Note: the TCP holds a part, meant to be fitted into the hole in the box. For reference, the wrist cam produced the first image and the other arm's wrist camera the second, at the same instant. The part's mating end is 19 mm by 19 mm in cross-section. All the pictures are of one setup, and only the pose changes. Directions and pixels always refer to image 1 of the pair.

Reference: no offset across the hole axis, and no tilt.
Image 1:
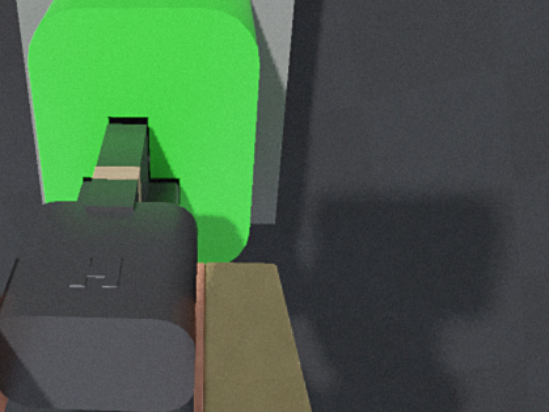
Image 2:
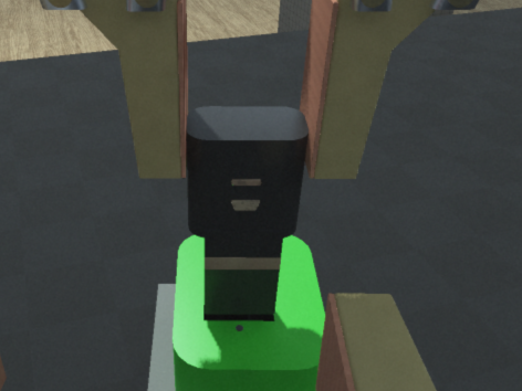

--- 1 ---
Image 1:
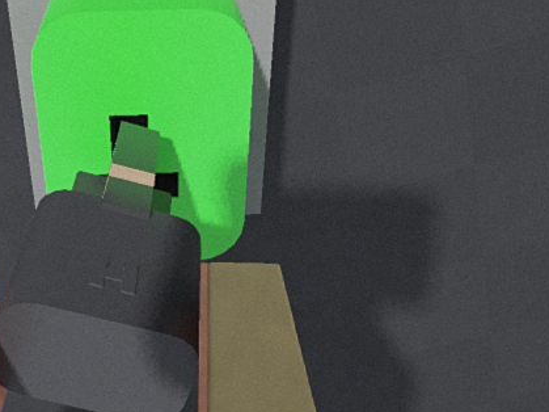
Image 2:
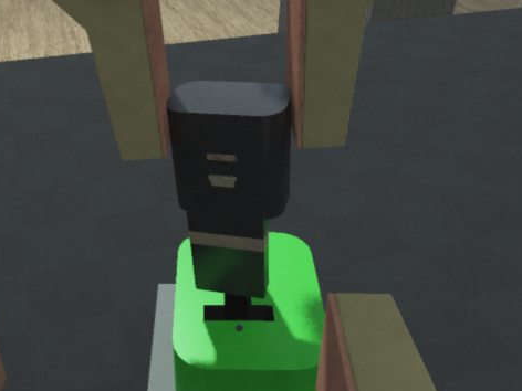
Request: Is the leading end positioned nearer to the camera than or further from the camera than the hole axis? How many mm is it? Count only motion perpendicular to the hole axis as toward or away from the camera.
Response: 2.1 mm nearer
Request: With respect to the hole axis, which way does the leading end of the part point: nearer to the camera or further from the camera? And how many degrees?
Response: 0°
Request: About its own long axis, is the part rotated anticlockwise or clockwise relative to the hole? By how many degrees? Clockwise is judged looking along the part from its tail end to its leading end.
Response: 16° clockwise
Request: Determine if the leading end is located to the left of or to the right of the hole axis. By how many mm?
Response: 0.2 mm left
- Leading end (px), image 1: [129, 166]
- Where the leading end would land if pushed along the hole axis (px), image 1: [129, 148]

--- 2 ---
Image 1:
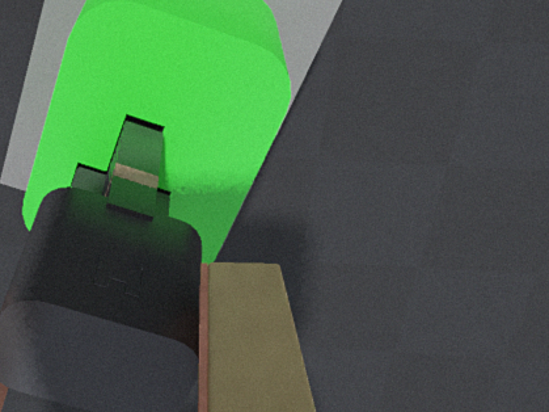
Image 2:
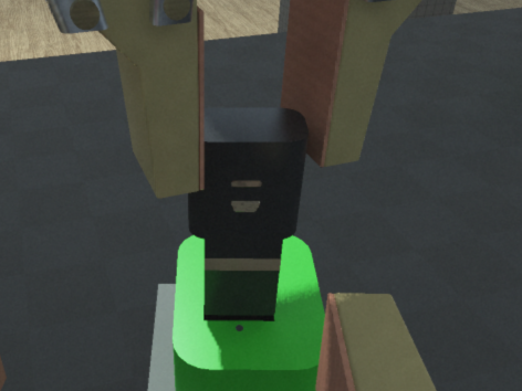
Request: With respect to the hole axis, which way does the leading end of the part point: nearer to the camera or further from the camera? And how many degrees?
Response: 0°
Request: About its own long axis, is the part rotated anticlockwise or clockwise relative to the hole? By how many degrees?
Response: 0°
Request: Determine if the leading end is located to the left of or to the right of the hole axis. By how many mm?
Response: 0.0 mm
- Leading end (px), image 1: [129, 166]
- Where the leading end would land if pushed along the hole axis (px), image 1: [130, 162]

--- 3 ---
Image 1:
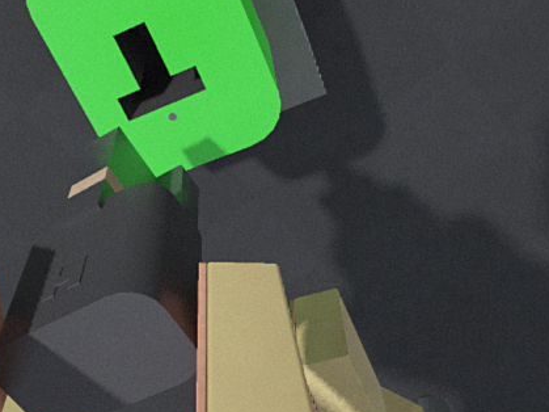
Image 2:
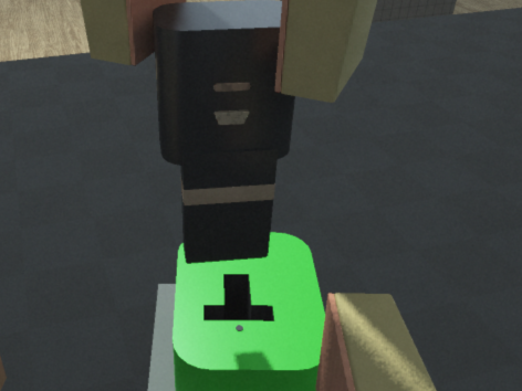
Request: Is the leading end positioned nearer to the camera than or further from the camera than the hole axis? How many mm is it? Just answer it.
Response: 10.1 mm further
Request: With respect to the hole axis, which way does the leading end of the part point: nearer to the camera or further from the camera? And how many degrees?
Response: 0°
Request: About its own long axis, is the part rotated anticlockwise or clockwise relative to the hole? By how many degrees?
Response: 7° anticlockwise
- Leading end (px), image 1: [131, 171]
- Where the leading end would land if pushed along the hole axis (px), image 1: [143, 111]
